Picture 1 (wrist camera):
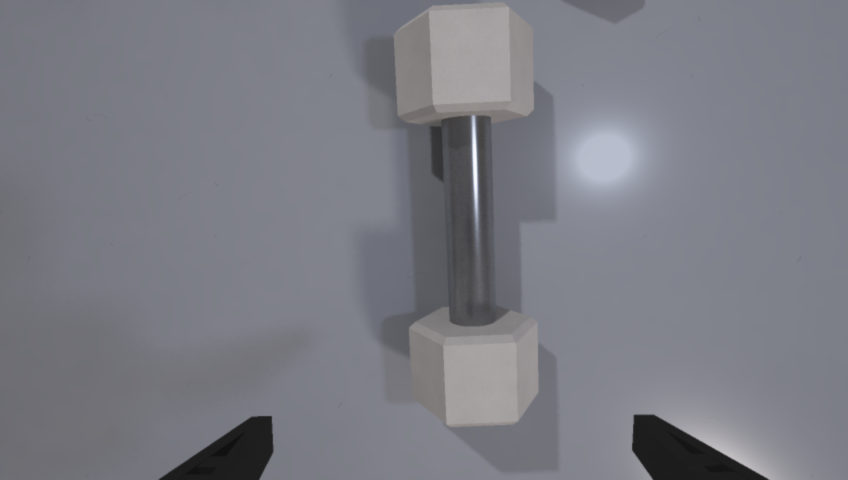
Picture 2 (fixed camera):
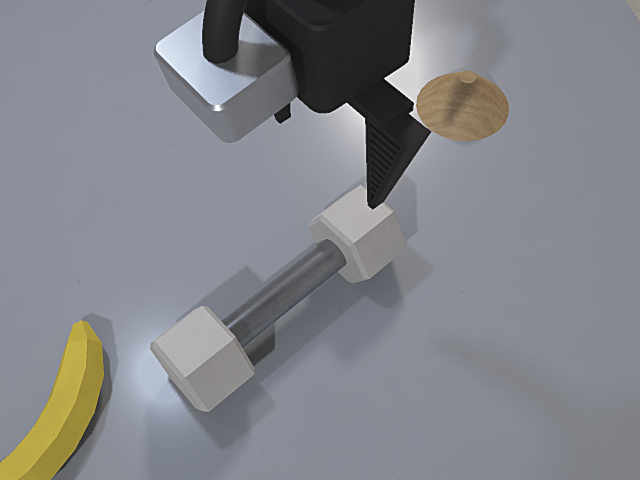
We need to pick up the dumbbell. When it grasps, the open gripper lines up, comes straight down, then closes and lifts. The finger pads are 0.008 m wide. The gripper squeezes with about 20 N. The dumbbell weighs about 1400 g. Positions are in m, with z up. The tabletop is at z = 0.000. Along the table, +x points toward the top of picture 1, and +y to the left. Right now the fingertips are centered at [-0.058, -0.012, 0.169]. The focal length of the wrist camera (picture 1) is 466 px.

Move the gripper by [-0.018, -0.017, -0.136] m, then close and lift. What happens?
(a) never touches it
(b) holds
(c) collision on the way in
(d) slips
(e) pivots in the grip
d

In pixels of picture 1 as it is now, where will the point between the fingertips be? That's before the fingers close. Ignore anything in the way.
[469, 322]

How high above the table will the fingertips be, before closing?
0.034 m

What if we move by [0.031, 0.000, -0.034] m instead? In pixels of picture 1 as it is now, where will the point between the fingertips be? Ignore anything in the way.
[445, 256]

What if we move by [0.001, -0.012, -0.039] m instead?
[484, 358]

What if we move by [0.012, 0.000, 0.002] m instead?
[453, 384]

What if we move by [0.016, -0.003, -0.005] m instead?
[468, 350]

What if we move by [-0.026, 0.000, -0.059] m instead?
[441, 410]
